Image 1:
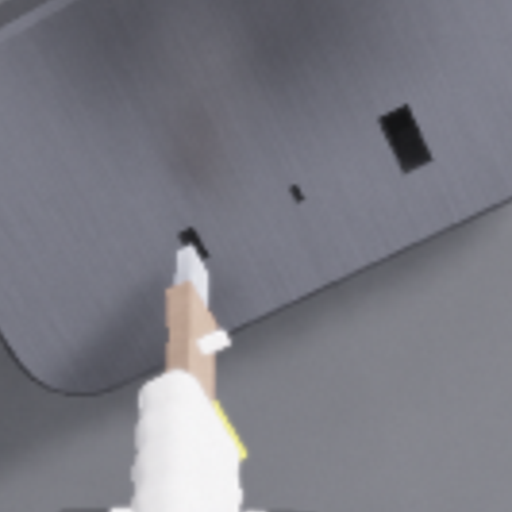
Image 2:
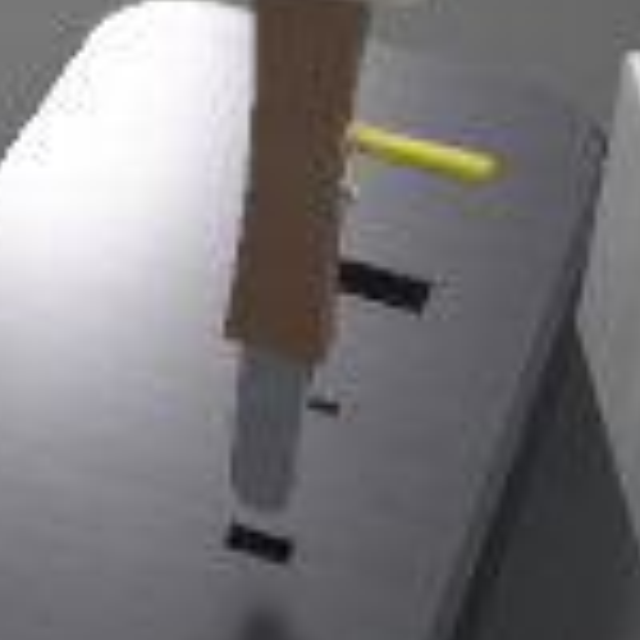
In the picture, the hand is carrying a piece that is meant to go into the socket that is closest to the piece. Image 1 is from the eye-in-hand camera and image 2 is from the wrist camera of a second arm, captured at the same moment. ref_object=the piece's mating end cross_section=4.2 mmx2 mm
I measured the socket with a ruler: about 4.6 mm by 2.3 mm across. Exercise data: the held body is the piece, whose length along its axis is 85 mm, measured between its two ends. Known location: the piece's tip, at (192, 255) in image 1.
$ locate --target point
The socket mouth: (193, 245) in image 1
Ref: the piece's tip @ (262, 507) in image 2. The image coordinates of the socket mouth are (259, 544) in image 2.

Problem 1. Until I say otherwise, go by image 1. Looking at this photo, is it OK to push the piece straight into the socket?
Yes. It's lined up and straight, so slide it straight in.
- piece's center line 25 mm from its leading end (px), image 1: (191, 346)
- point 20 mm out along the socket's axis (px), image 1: (191, 313)
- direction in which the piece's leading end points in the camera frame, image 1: [0.03, -0.53, 0.84]
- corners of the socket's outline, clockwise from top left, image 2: (232, 521), (297, 542), (287, 566), (221, 545)
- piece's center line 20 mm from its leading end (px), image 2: (285, 278)
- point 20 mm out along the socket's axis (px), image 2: (281, 321)
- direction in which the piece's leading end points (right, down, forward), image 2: [-0.01, 0.81, 0.59]
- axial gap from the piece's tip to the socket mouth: 3.5 mm
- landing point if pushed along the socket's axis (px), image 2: (258, 543)
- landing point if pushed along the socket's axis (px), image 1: (192, 245)
